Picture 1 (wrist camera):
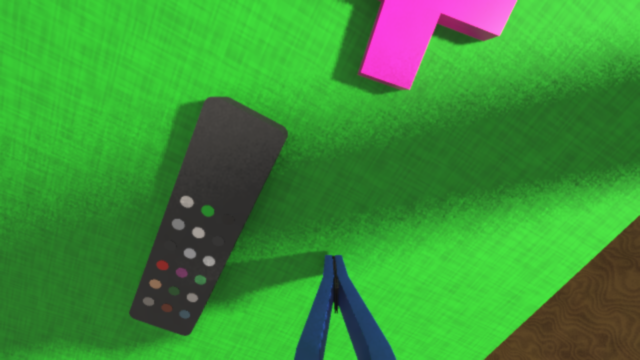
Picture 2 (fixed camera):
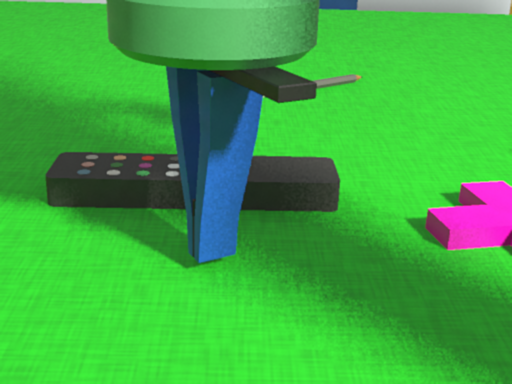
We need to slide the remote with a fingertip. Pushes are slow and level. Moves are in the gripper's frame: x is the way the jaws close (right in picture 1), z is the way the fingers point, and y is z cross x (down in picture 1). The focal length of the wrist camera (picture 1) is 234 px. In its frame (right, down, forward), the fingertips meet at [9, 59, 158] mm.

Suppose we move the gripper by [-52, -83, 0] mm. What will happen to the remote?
It slides, and turns counterclockwise by about 20° (seen from above).
